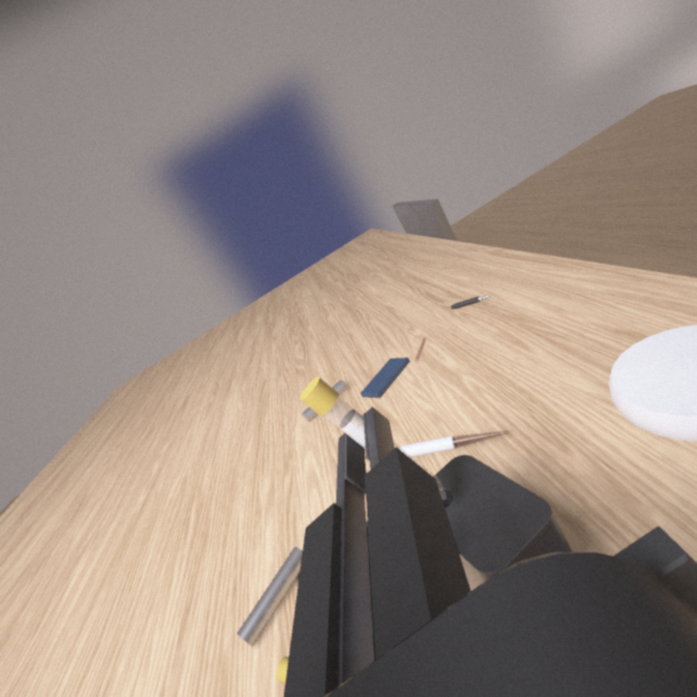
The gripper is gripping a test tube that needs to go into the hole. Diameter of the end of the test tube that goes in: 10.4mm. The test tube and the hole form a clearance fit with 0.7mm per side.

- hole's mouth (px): [441, 498]
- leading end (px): [444, 497]
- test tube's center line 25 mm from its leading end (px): [407, 467]
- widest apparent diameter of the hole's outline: 23 px
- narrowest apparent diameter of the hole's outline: 18 px
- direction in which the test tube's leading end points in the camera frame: [0.74, 0.64, 0.23]
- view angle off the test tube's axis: 54 deg
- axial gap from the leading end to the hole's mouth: 9.2 mm
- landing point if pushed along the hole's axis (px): [452, 509]
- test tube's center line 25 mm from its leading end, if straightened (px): [421, 461]
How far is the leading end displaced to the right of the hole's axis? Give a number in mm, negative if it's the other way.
1.5
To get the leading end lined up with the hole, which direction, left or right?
left
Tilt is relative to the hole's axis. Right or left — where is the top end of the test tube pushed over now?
It is pushed over to the left.
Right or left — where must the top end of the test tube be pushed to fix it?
It must be pushed to the right.
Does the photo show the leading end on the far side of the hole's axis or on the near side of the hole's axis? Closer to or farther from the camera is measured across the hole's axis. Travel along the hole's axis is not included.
near side
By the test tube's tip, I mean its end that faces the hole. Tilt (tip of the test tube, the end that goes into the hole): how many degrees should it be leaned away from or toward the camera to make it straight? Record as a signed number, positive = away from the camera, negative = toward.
7°
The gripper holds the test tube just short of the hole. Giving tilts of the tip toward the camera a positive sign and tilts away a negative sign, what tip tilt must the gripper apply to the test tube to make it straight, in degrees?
-7°
